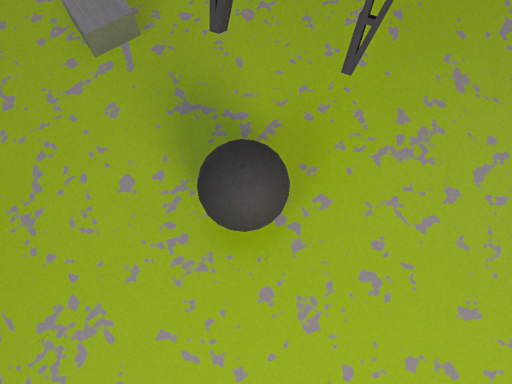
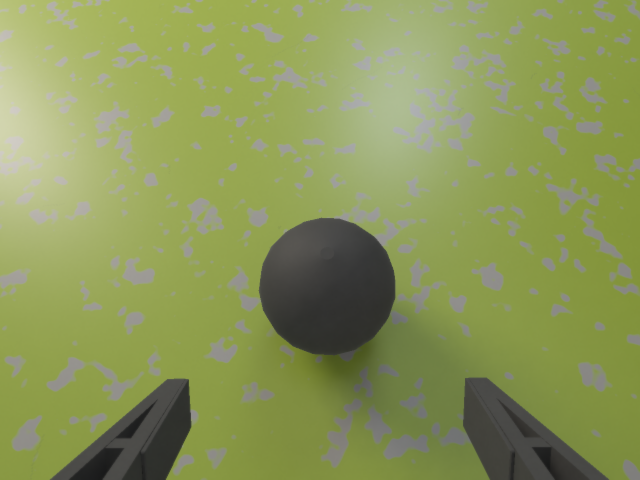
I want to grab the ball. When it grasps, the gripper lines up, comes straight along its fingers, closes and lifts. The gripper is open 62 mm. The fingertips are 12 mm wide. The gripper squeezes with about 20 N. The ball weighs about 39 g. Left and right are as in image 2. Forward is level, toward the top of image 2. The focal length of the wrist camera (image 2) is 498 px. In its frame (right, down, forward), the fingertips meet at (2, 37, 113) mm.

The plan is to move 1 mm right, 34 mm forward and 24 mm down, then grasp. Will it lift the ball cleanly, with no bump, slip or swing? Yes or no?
No
